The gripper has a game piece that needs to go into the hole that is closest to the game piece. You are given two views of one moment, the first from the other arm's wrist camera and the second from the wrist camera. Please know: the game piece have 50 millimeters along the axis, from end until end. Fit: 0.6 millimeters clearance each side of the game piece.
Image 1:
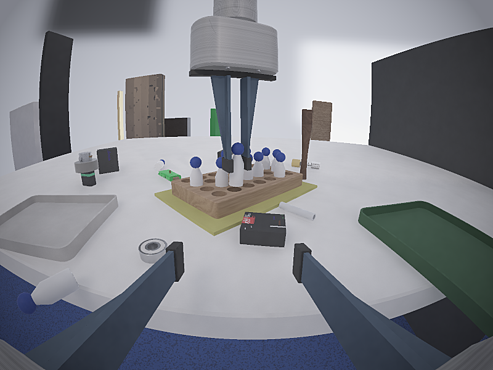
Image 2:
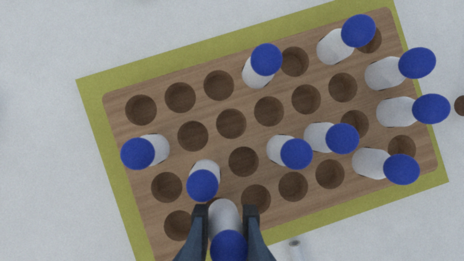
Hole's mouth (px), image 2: [218, 212]

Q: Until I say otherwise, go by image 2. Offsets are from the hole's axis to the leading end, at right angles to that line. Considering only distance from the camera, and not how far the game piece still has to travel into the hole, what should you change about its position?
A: Move it farther from the camera

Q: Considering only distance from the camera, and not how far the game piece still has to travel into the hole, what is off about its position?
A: It is too close to the camera
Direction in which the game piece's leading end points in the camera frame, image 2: [-0.09, 0.00, 1.00]
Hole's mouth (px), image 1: [234, 189]
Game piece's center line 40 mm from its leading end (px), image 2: [228, 247]
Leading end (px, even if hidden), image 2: [222, 213]

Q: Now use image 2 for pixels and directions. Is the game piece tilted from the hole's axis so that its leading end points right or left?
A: Left

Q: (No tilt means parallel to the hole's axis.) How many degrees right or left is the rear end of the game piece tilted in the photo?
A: 2.2° right.
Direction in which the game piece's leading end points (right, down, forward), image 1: [-0.06, 0.96, 0.28]
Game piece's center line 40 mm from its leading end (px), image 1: [237, 150]
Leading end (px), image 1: [235, 185]
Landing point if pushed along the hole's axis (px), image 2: [222, 210]
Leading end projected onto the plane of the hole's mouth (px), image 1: [235, 188]
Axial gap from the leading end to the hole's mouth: 4.5 mm

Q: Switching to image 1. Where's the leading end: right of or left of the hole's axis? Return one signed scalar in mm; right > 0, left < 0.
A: 1.8
